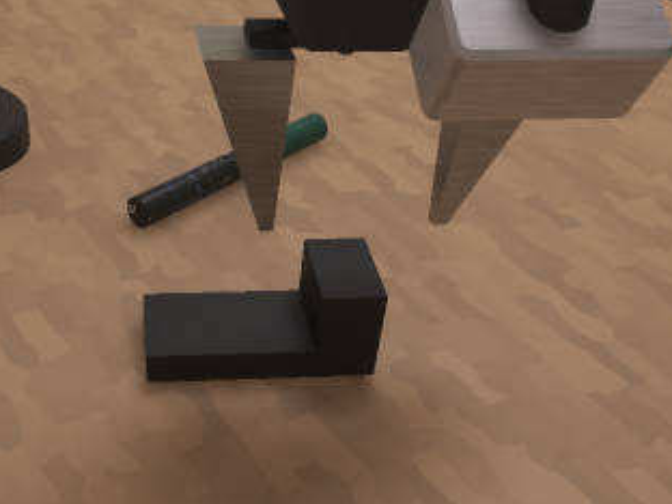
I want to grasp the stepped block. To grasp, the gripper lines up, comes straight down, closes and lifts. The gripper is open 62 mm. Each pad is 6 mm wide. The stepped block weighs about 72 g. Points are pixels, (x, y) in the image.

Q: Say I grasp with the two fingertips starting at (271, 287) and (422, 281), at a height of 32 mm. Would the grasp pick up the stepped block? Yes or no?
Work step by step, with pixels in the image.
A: Way in: clear.
The fingers overlap it by 7 mm from their tips.
Width at the pads: 24 mm
Once gripped, the pads press on it head-on.
Weight: about 72 g
Center of mass: (284, 320), 22 mm horizontally from the middle of where it's gripped
The pads can hold that.
Answer: Yes
